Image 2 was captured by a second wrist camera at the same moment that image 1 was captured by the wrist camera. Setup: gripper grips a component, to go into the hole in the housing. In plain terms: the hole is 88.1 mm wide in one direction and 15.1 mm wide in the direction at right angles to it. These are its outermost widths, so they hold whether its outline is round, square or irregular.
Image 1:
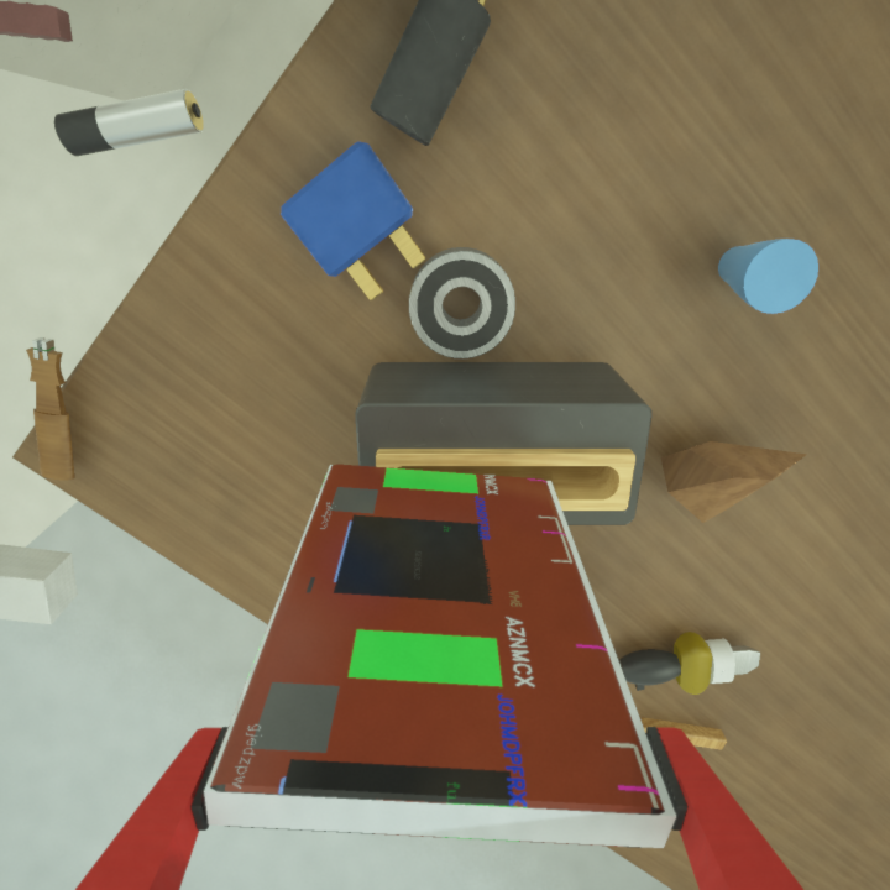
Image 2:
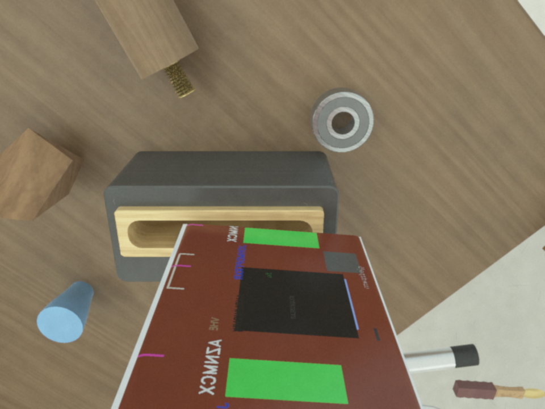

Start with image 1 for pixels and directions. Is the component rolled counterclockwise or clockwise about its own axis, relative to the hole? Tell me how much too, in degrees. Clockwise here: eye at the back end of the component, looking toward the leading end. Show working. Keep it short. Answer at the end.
Across its leading end, its midline runs from (329, 475) to (547, 491)
Matched to the hole, that would run from (329, 483) to (548, 483)
So it's rolled about 5° clockwise
So: 5° clockwise
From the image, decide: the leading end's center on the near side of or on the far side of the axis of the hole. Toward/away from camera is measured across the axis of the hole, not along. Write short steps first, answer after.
Image 1: leading end at (439, 483), hole at (504, 483)
Image 2: leading end at (272, 239), hole at (220, 234)
Let g be the gap along the axis, d the offset away from image 1's camera, and s the offset to the right in image 1
s ≈ -24.8 mm
In image 1 it looks -4.7 mm out along the axis: 0.49 g + 0.86 d + 0.1 s = -4.7
In image 2 it looks -2.9 mm out along the axis: 0.49 g - 0.82 d + 0.3 s = -2.9
Solving: g = 2.5 mm, d = -4.0 mm
So: near side
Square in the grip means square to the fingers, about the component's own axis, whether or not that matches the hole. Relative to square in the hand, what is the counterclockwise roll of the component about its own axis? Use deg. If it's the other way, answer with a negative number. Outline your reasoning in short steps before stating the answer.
Across its leading end, its midline runs from (329, 475) to (547, 491)
Square in the fingers, that would run from (329, 483) to (548, 483)
So it's rolled about 5° clockwise
So: -5
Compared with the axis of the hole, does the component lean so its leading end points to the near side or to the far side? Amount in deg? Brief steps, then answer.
Leading end at (439, 483)
50 mm back along its center line: (438, 564)
If it were straight, that would be at (438, 564)
The difference has a component of 0.0 px to the far side
At about 2.75 px/mm, that's 0.0 / 2.75 = 0.0 mm
Its back end leans asin(0.0 / 50) = 0° that way
So: 0°
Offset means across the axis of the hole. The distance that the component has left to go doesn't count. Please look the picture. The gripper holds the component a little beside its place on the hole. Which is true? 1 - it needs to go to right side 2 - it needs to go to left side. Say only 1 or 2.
1
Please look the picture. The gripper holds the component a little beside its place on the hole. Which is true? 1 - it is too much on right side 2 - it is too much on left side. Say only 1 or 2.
2
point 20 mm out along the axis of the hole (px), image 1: (510, 510)
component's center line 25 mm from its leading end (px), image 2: (272, 268)
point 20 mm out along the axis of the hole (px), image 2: (215, 256)
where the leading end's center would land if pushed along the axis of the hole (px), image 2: (272, 236)
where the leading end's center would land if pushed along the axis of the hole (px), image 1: (439, 480)
